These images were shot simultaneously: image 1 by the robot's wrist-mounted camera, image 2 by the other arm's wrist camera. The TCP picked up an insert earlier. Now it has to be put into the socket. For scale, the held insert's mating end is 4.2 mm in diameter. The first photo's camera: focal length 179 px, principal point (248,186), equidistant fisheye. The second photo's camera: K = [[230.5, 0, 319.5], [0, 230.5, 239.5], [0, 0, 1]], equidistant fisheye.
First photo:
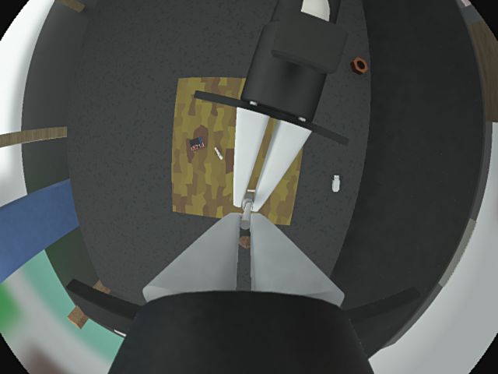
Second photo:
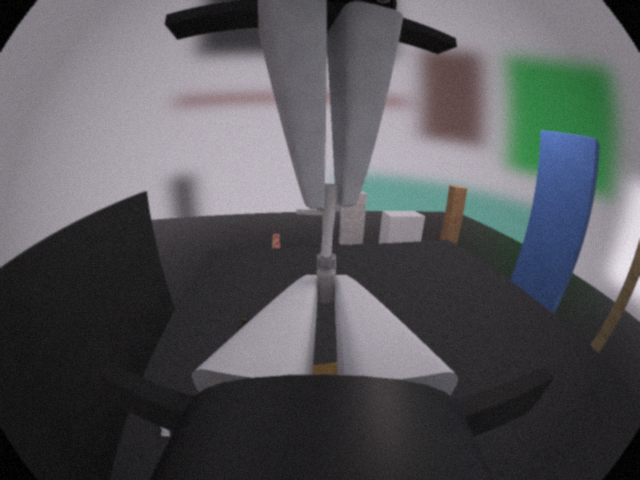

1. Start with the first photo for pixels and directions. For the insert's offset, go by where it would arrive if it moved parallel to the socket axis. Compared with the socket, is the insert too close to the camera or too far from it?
Too close
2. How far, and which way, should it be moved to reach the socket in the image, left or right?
0.8 mm left
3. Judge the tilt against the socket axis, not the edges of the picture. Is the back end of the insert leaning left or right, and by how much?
Left, 3.6°
